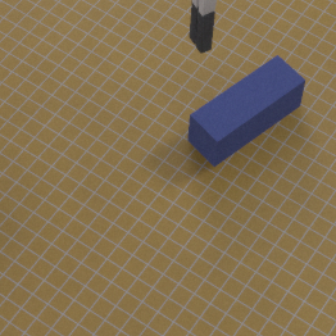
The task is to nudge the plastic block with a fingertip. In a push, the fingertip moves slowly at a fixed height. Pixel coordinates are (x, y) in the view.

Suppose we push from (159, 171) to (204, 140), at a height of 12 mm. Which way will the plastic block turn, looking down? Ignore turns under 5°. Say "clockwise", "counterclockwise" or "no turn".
no turn
